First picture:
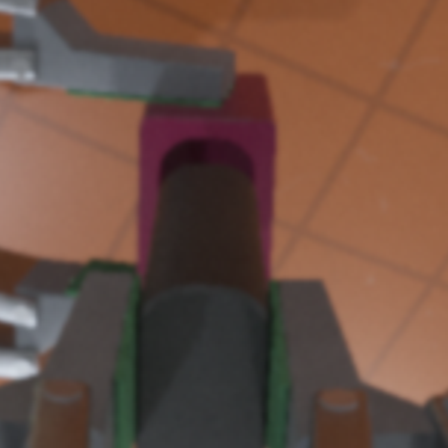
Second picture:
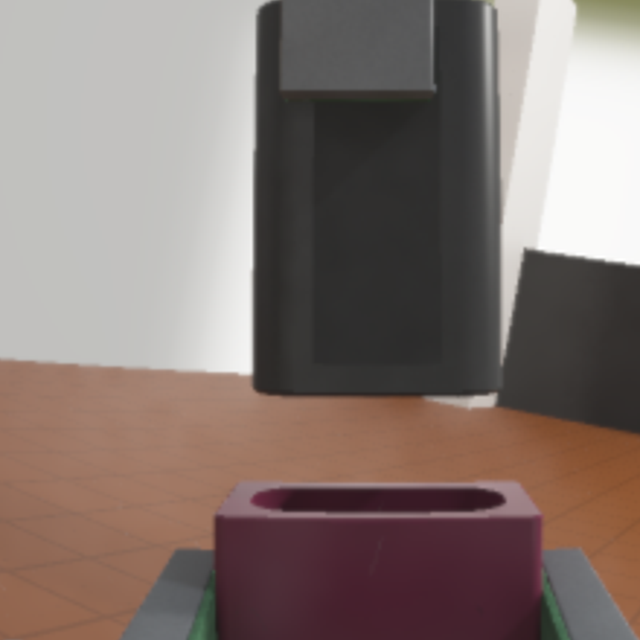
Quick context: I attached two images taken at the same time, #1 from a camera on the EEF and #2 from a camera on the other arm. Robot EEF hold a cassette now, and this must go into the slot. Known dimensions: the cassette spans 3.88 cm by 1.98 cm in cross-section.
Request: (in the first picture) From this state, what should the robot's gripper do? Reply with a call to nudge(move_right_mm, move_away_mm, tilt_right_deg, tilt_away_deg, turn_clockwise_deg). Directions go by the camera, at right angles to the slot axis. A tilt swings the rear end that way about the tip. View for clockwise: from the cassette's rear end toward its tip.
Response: nudge(-0.3, 0.2, 0, 0, 0)
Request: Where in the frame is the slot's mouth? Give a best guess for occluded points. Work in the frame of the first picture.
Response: (205, 225)
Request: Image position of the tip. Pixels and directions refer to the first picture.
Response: (205, 254)
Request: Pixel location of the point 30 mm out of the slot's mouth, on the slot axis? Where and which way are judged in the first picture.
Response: (203, 279)
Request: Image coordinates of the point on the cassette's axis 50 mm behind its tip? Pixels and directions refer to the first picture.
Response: (202, 370)
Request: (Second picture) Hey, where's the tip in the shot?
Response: (377, 391)
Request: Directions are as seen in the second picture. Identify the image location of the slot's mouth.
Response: (378, 499)
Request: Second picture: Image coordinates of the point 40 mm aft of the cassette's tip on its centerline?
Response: (377, 138)
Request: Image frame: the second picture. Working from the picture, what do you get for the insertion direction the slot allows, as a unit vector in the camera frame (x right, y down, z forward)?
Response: [0.00, 0.99, -0.16]
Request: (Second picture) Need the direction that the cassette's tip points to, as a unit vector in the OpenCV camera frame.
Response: [0.00, 0.99, -0.16]
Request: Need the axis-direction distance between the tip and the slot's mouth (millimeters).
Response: 17 mm
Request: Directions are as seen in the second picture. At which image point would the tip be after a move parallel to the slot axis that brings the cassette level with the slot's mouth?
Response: (377, 498)
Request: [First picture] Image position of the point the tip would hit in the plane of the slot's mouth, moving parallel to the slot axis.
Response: (206, 224)
